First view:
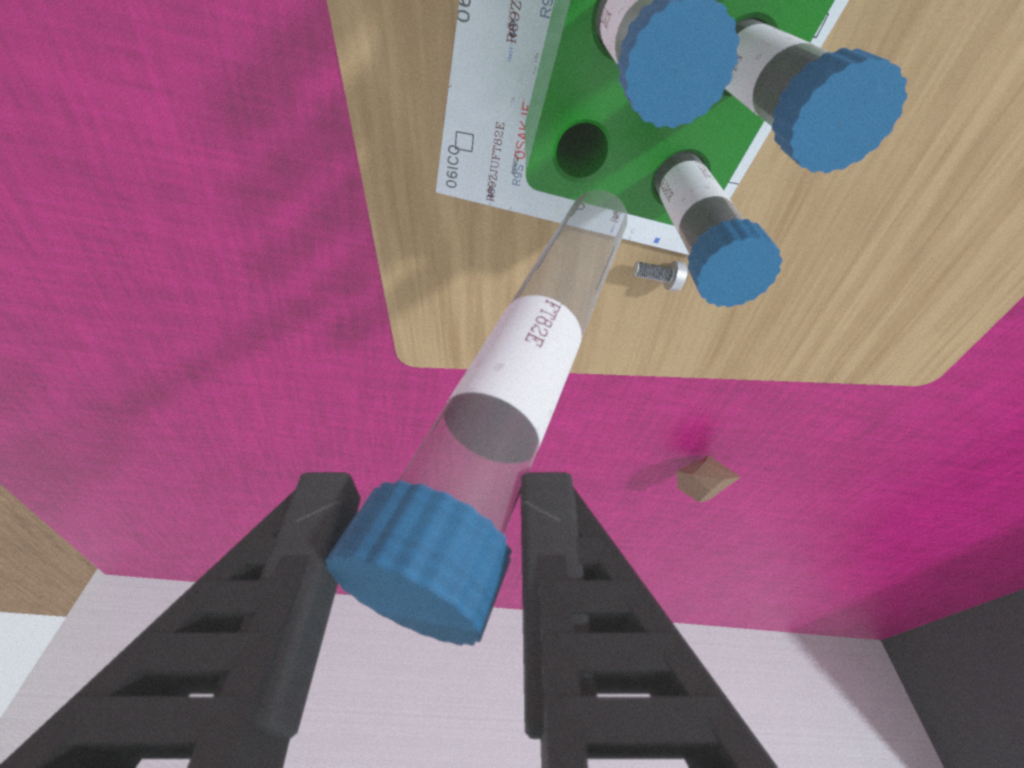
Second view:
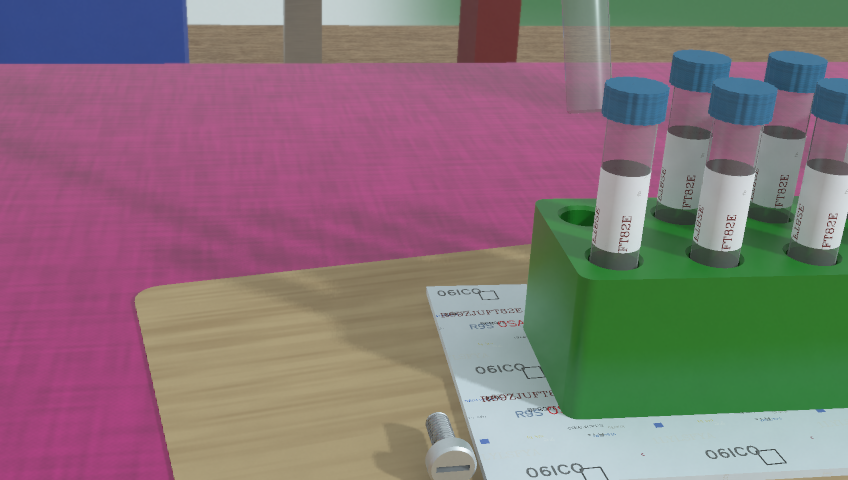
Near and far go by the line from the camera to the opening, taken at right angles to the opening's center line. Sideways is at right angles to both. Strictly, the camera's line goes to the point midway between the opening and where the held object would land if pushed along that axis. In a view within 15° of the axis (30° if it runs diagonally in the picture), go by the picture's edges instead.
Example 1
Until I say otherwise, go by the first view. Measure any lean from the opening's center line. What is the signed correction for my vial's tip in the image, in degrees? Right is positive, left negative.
-17°
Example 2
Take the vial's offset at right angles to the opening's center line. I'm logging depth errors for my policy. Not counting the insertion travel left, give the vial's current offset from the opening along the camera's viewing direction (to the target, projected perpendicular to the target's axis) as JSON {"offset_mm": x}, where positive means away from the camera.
{"offset_mm": 3.6}
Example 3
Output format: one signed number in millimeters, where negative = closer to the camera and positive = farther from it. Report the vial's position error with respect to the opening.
3.6
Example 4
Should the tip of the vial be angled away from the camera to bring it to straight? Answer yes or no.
no
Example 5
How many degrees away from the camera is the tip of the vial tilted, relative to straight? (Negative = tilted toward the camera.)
8°
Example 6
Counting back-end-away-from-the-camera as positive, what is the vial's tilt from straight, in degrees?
-8 degrees
